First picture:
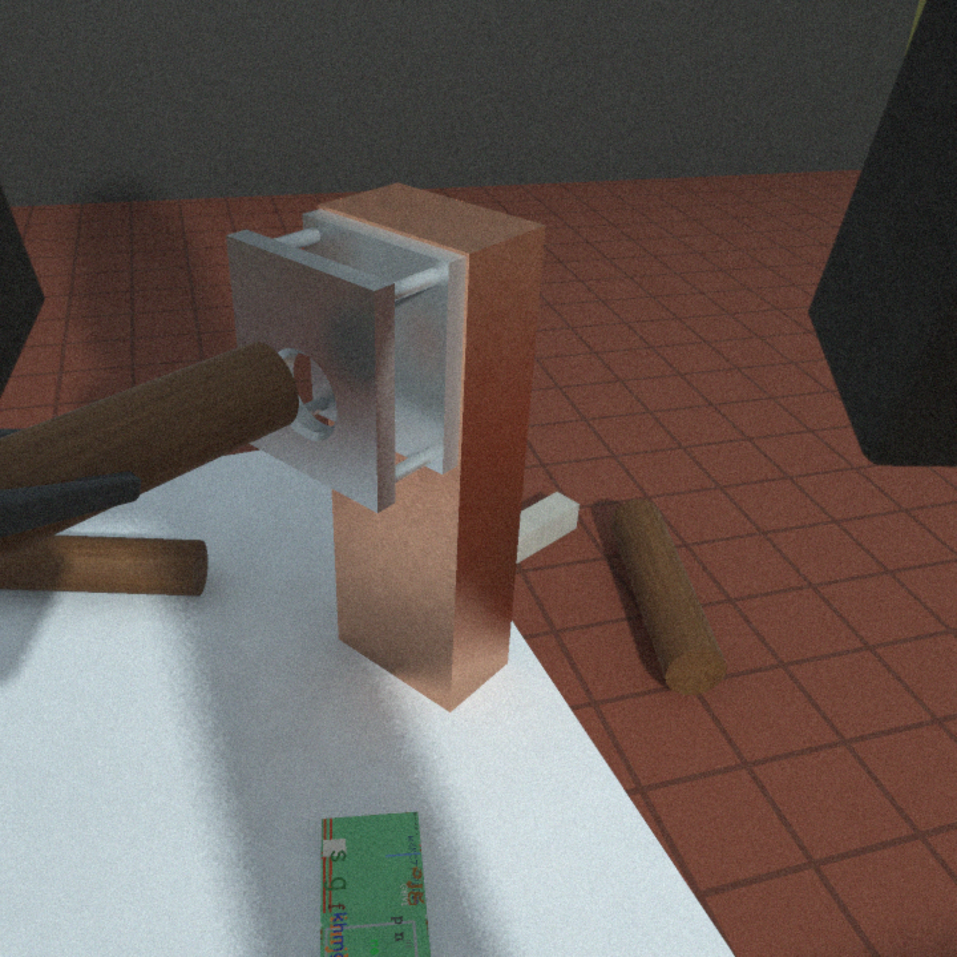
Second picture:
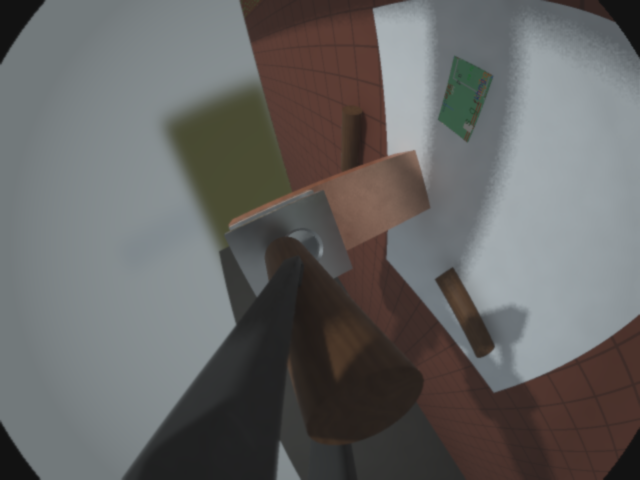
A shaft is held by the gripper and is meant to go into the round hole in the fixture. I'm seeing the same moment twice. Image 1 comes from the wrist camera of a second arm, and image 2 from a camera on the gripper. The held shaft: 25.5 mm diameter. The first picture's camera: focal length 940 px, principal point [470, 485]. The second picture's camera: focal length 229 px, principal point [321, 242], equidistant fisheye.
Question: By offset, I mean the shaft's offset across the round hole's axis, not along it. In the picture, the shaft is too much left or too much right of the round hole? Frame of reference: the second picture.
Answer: Too much left

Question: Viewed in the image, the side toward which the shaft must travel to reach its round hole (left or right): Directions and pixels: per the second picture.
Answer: Right

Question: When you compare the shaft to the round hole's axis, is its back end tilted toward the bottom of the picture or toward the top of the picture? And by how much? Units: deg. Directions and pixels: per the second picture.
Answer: 0°

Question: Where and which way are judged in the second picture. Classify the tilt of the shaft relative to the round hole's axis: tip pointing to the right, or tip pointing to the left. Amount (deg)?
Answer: 0°
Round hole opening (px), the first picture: [302, 395]
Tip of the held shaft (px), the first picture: [268, 384]
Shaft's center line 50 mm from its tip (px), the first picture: [113, 450]
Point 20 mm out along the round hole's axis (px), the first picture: [251, 418]
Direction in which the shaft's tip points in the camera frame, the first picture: [0.64, -0.40, 0.65]
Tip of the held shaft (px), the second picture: [285, 257]
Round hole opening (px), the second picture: [301, 250]
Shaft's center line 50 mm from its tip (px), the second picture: [303, 293]
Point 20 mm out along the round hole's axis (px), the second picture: [308, 258]
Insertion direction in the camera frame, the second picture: [-0.28, -0.22, 0.93]
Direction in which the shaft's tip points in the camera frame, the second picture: [-0.29, -0.23, 0.93]
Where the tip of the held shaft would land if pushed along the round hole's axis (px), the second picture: [282, 250]
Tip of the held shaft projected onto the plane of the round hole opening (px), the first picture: [313, 365]

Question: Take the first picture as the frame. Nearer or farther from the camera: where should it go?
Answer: farther

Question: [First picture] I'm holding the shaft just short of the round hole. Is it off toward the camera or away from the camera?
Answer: It's off toward the camera.
